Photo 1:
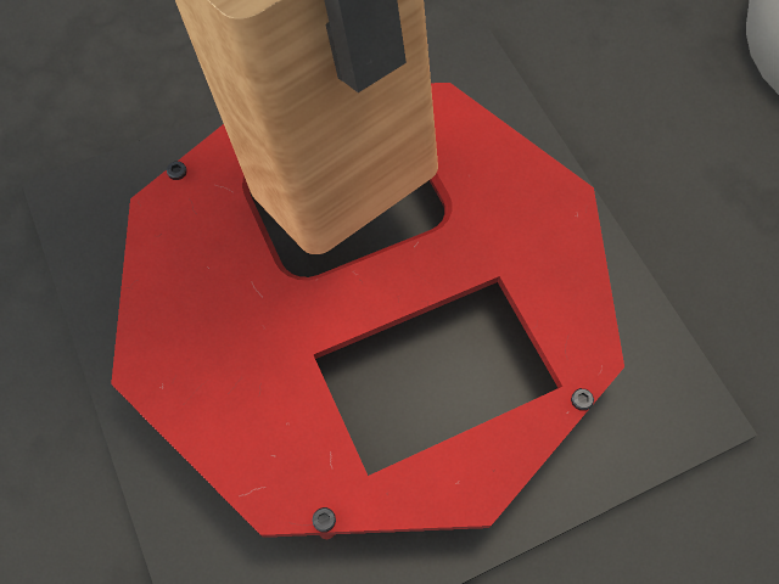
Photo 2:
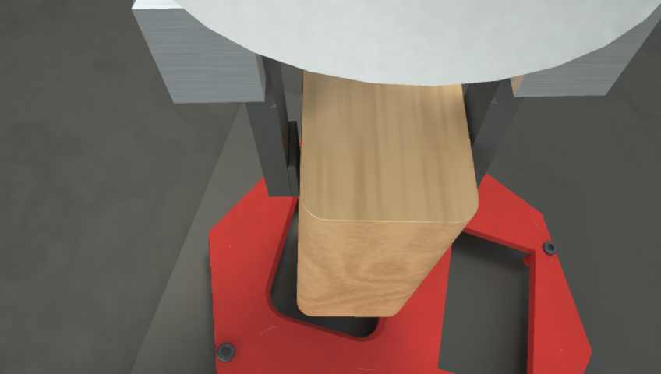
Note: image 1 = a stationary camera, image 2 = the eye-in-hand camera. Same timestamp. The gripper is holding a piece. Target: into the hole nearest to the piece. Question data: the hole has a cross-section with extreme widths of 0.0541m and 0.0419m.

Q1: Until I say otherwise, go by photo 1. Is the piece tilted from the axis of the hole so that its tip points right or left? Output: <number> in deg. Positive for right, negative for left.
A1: 7
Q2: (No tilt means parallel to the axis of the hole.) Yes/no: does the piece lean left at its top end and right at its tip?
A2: yes
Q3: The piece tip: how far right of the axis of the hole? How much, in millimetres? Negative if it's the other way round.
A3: -1
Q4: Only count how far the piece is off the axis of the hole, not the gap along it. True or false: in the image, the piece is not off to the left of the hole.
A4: False
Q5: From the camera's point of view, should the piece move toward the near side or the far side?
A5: Toward the far side.
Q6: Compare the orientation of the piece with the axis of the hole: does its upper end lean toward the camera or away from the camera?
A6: Away
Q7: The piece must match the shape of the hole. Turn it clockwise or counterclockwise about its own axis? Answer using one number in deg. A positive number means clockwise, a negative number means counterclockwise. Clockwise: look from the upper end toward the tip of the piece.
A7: 14
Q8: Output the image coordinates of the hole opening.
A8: [346, 194]
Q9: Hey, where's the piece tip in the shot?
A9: [344, 178]
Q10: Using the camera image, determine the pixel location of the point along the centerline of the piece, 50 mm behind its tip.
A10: [313, 48]
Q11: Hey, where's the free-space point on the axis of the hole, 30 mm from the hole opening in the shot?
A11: [344, 137]
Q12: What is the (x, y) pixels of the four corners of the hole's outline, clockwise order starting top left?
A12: [240, 172], [397, 115], [454, 217], [291, 282]
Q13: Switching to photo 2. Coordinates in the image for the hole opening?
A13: [338, 256]
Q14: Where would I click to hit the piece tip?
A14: [348, 248]
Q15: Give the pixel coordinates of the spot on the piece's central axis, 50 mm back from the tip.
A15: [366, 186]
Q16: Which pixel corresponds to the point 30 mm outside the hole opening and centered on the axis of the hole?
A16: [361, 224]
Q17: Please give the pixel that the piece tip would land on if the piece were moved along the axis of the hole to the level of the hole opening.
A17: [340, 259]
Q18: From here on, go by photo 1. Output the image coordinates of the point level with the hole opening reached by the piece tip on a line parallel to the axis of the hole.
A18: [344, 198]
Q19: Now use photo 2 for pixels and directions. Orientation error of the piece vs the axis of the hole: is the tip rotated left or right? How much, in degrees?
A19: Right, 10°
